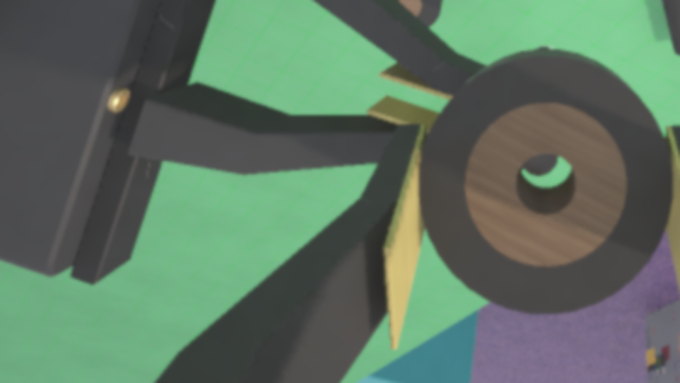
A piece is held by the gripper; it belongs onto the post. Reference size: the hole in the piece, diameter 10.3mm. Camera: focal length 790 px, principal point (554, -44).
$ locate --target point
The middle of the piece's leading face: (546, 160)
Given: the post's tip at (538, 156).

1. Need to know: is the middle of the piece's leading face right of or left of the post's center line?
right
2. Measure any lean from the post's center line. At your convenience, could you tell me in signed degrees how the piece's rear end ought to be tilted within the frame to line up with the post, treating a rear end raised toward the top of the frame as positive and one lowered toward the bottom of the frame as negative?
-3°
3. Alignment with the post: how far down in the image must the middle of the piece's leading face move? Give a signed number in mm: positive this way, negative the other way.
0
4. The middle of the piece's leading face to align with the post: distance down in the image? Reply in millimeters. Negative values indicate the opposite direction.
0
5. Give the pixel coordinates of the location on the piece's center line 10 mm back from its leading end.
(545, 171)
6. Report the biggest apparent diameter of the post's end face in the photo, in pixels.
39
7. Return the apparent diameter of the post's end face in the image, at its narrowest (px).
39
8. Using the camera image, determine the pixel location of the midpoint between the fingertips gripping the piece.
(546, 167)
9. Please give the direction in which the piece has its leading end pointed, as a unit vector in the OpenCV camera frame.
[-0.01, 0.05, 1.00]
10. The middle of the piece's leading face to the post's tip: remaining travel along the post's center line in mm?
Unclear from nearly end-on: roughly 0 to 10 mm. A look from the side would help.
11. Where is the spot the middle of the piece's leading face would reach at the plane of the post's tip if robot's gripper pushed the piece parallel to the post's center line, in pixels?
(546, 157)
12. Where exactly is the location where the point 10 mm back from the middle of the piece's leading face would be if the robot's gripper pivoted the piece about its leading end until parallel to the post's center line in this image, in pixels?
(545, 174)
